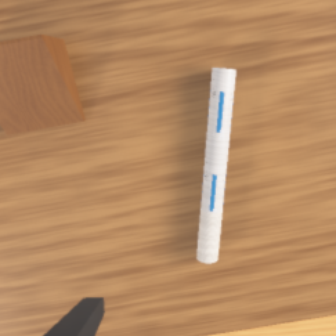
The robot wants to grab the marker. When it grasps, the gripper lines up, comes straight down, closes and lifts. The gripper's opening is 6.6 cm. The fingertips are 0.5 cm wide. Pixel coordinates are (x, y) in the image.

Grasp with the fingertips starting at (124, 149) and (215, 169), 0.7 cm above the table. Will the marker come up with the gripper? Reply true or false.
false
